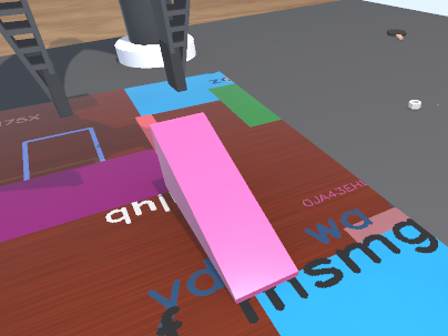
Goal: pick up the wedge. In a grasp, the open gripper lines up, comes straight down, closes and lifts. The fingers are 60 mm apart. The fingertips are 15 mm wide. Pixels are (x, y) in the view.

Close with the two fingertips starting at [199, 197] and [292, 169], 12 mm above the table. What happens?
A finger hits the wedge on the way in.
